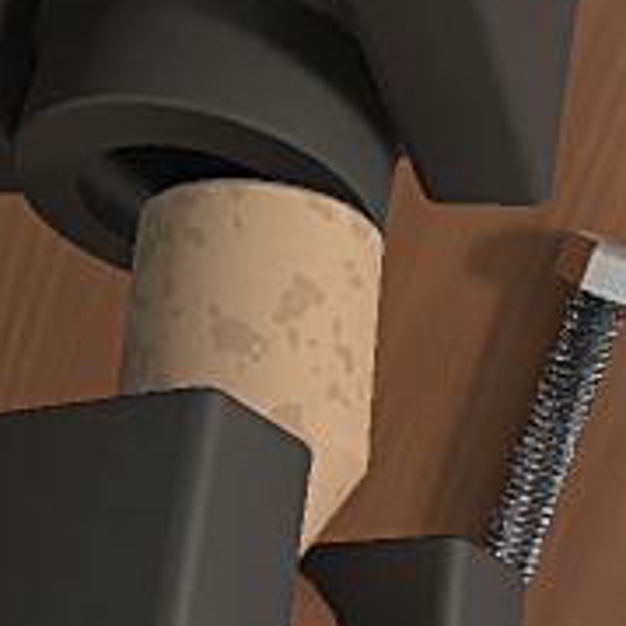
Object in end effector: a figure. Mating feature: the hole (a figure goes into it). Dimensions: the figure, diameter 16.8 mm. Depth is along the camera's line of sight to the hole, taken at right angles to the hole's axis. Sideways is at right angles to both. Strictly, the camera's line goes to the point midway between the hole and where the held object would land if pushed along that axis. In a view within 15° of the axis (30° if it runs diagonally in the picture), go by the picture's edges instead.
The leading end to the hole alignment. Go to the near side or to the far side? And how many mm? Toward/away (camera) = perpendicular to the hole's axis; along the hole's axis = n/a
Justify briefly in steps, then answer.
Leading end at (261, 227), hole at (192, 211)
Gap along the axis ≈ 3.4 mm
Pushed straight in, it lands at (271, 183)
Its miss has a component of 45.9 px to the near side
Scale that way ≈ 6.71 px/mm
Offset = 45.9 / 6.71 = 6.8 mm
=> Far side, 6.8 mm

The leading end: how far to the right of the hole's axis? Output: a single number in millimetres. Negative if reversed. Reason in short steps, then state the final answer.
Leading end at (261, 227), hole at (192, 211)
Gap along the axis ≈ 3.4 mm
Pushed straight in, it lands at (271, 183)
Its miss has a component of 70.1 px right
Scale that way ≈ 13.92 px/mm
Offset = 70.1 / 13.92 = 5.0 mm
=> 5.0

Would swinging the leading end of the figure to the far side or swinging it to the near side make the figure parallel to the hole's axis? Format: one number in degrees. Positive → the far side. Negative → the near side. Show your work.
Leading end at (261, 227)
10 mm back along its center line: (246, 370)
If it were straight, that would be at (233, 363)
The difference has a component of 5.4 px to the far side
At about 5.77 px/mm, that's 5.4 / 5.77 = 0.9 mm
Its rear end leans asin(0.9 / 10) = 5° that way, so its leading end points to the near side
=> 5

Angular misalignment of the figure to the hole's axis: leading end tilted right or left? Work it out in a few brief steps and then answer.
Leading end at (261, 227)
10 mm back along its center line: (246, 370)
If it were straight, that would be at (233, 363)
The difference has a component of 14.6 px right
At about 15.13 px/mm, that's 14.6 / 15.13 = 1.0 mm
Its rear end leans asin(1.0 / 10) = 6° that way, so its leading end points left
=> Left
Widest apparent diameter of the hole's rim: 238 px
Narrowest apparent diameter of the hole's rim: 113 px
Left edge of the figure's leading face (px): (148, 210)
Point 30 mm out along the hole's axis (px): (110, 620)
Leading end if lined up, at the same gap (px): (182, 253)
